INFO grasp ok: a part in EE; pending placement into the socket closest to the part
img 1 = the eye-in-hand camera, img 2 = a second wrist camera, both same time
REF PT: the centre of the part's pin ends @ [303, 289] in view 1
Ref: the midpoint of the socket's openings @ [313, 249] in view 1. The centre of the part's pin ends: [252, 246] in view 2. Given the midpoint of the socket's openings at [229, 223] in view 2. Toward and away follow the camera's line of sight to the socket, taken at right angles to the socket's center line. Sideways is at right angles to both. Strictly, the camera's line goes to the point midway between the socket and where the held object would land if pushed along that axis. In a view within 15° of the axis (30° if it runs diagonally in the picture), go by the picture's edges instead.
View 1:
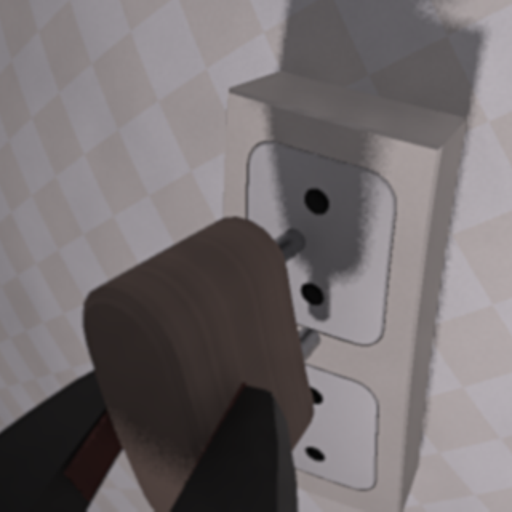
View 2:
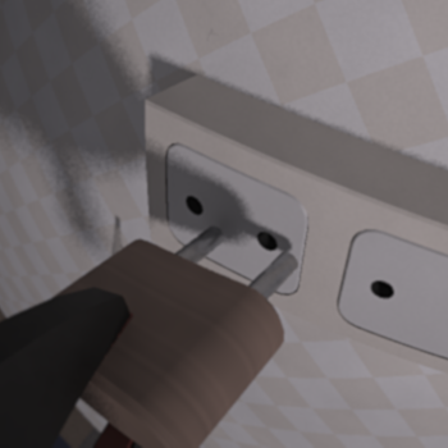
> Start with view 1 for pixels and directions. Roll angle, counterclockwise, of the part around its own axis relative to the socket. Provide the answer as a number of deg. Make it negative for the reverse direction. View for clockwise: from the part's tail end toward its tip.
13.0

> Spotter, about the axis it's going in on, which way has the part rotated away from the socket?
Counterclockwise

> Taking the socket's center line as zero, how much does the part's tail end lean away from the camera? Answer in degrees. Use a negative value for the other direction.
-5.0

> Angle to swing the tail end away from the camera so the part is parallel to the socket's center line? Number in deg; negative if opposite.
5.0

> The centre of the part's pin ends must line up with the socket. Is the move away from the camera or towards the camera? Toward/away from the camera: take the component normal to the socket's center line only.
Towards

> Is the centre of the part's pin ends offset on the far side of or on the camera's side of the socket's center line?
Far side

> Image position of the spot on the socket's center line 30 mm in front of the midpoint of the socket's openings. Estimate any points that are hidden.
[225, 341]

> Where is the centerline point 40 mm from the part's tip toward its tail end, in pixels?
[179, 410]

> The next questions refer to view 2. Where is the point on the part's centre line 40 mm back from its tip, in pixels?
[115, 368]

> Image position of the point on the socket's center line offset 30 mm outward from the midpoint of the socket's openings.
[142, 311]

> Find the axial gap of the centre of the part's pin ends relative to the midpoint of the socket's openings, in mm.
2.5 mm

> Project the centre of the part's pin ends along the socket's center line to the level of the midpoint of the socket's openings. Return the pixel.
[257, 239]

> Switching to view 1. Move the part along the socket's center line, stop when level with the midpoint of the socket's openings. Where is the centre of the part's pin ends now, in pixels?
[308, 282]
